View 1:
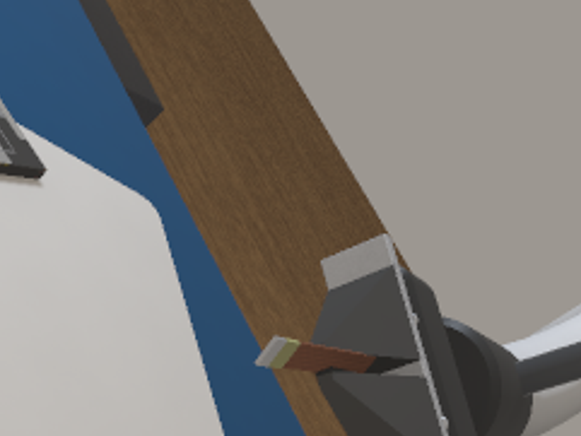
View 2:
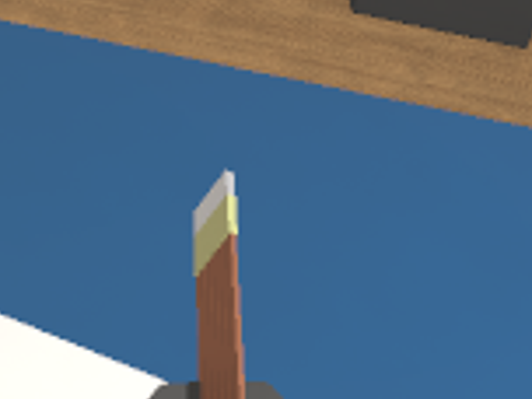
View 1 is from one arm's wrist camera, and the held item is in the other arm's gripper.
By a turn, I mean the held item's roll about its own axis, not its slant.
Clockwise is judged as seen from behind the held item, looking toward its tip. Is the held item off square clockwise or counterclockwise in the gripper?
clockwise
